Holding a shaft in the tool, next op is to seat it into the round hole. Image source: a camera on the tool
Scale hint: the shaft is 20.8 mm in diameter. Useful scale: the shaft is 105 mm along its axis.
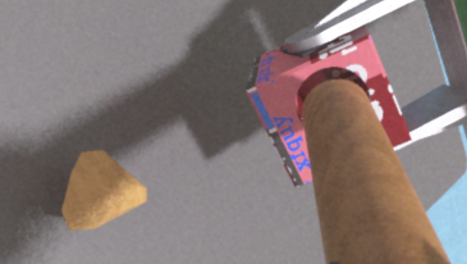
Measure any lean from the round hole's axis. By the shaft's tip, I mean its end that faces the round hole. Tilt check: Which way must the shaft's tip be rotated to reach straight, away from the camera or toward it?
The tip must be rotated 2° away from the camera.

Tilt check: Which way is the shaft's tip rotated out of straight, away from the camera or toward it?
The tip is rotated 2° toward the camera.

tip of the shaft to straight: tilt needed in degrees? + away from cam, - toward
+2°

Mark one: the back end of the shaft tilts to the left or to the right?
right

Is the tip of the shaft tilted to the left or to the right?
The tip is tilted to the left.

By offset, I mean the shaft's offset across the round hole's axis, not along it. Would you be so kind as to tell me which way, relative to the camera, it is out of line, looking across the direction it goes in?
Toward the camera

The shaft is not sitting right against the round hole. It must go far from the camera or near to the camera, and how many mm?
Far from the camera, by 3.2 mm.

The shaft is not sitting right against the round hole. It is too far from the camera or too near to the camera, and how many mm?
Too near to the camera, by 3.2 mm.
